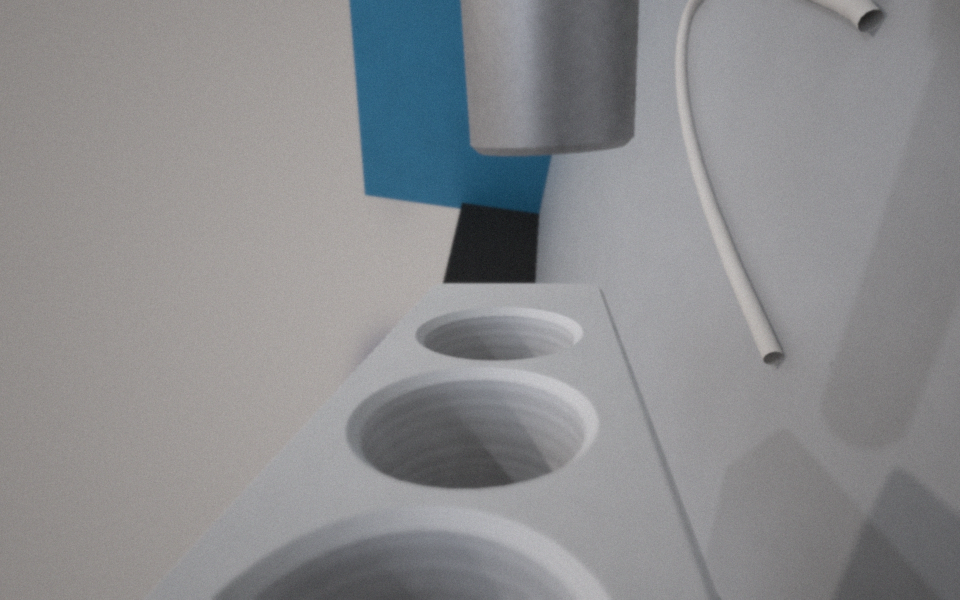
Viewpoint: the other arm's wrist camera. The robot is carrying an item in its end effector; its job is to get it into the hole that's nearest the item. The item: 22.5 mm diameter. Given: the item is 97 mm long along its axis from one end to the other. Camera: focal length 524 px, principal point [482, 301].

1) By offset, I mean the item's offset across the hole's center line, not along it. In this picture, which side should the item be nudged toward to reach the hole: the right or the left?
It should be nudged toward the left.
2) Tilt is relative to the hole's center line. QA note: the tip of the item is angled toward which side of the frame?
Right
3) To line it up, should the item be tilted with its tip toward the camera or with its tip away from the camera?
Tilt it 5.3° with its tip toward the camera.
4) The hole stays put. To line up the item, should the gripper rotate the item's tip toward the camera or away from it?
Rotate the tip 5.3° toward the camera.
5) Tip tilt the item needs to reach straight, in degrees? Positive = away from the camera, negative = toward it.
-5.3°
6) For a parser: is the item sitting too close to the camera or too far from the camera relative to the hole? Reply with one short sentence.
It is too close to the camera.
